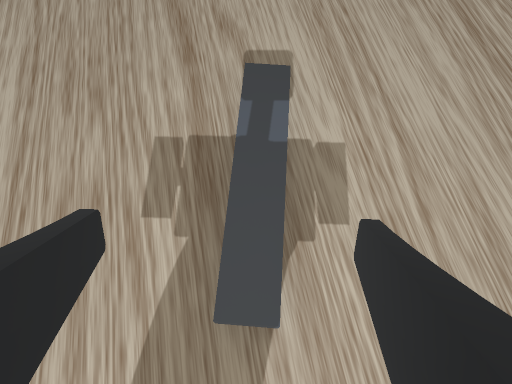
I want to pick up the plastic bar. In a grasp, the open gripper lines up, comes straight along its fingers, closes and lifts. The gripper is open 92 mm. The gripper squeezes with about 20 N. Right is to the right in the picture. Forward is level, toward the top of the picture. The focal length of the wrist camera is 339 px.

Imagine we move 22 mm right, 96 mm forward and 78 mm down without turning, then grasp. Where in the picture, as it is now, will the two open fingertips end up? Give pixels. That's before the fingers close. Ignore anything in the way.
[205, 137] and [338, 141]

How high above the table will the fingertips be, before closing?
24 mm

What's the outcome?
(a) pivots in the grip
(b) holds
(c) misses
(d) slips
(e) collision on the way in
c

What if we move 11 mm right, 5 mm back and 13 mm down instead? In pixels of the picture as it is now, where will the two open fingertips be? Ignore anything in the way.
[141, 251] and [377, 260]

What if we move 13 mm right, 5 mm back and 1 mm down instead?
[138, 243] and [395, 252]

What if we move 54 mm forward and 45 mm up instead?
[80, 19] and [373, 28]
